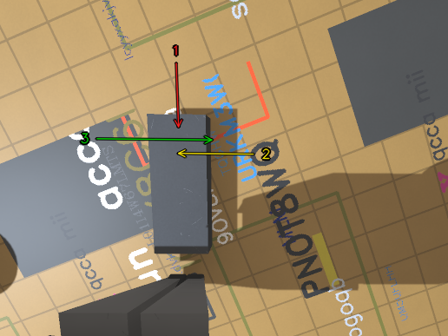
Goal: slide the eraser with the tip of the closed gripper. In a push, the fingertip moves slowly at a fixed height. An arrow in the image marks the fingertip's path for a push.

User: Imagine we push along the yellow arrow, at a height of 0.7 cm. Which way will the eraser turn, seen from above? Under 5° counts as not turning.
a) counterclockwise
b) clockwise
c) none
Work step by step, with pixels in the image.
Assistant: The push goes from (253, 154) to (178, 153).
In the image, it goes mostly left.
The center of mass is at (182, 185).
The push's line passes above the center of mass.
Pushing left, above the center of mass, turns it counterclockwise.
Answer: a
